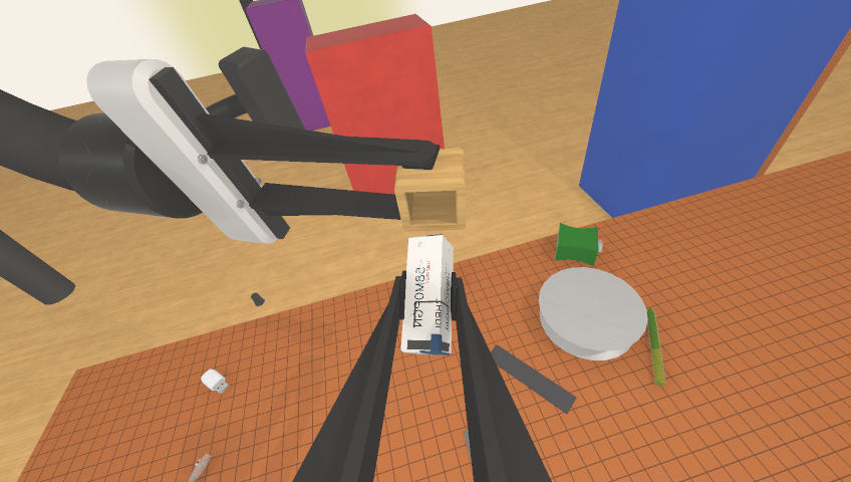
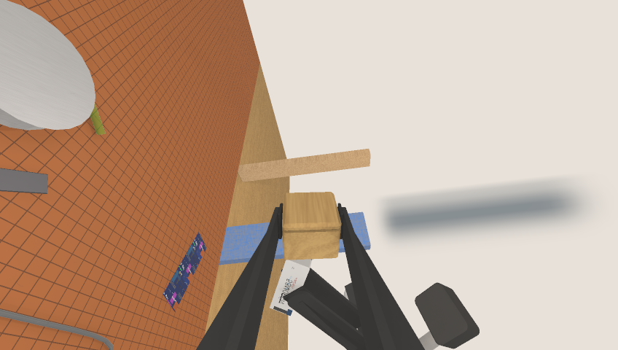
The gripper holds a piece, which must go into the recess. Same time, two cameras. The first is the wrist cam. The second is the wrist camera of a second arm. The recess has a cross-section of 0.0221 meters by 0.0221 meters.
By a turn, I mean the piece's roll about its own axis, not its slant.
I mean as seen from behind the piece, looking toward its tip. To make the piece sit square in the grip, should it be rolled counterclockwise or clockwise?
Clockwise
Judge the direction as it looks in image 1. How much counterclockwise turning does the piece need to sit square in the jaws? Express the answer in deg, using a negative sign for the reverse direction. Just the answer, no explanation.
-21
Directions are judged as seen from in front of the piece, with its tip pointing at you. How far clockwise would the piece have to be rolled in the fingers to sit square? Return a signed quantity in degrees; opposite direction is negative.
-21
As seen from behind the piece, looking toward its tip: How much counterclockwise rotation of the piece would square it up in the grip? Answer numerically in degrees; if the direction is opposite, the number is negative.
-21
